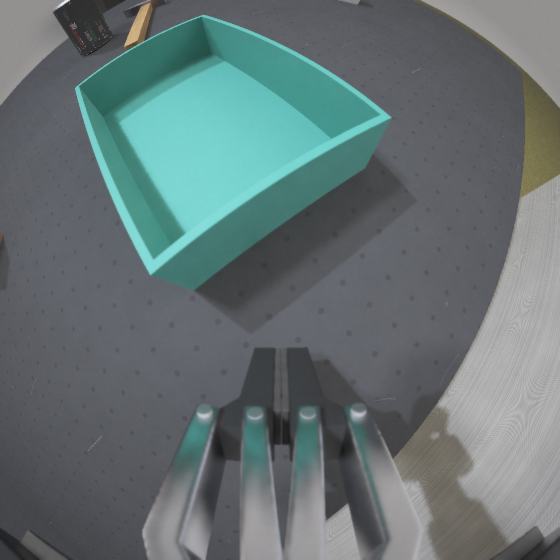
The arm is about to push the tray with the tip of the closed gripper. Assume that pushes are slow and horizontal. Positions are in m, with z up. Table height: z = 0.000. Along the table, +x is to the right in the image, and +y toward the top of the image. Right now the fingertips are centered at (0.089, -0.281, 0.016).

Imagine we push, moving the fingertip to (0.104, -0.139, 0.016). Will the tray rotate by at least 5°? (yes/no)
yes

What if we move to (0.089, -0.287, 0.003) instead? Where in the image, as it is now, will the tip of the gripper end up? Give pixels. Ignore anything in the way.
(280, 371)

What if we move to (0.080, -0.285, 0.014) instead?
(262, 372)

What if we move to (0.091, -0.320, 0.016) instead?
(284, 439)

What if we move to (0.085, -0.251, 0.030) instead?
(271, 296)
